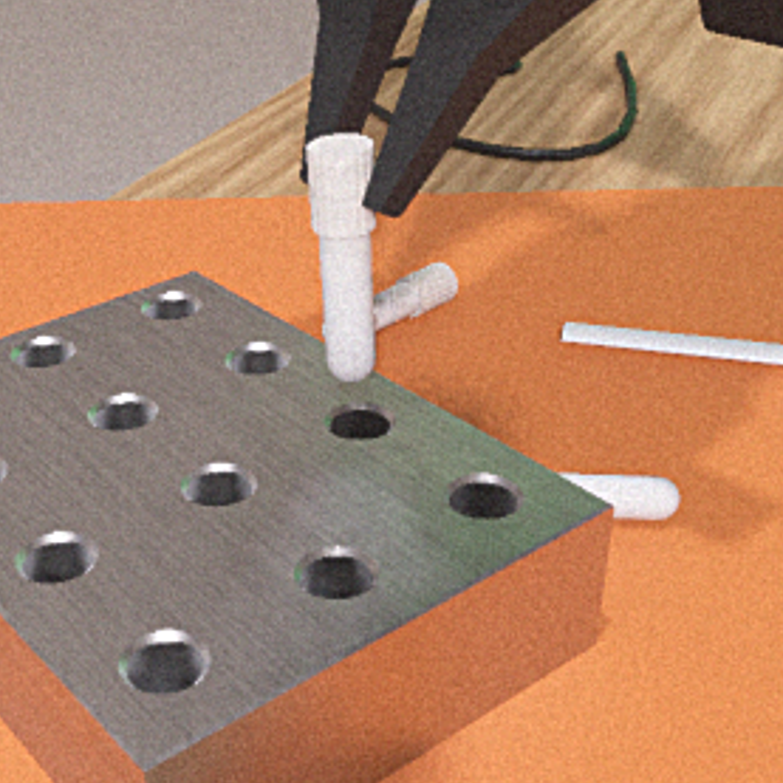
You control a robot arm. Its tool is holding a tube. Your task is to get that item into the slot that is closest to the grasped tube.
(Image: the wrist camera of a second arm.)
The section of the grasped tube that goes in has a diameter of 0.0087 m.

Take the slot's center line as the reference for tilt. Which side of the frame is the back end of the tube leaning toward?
Left
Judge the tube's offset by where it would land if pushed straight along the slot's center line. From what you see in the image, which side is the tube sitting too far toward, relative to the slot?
The left
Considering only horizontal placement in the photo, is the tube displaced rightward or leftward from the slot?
It's displaced leftward.
